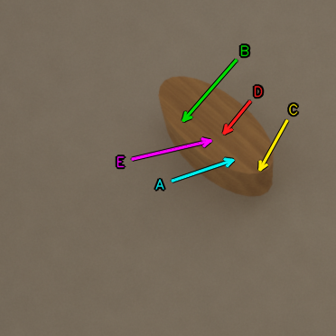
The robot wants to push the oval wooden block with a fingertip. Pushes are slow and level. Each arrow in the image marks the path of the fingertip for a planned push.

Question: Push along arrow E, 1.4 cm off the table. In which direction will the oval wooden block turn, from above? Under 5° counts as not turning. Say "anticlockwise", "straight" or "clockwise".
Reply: straight

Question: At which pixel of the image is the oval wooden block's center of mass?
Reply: (215, 135)

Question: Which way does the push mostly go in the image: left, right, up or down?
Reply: right

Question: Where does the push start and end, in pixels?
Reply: From (132, 159) to (210, 140)
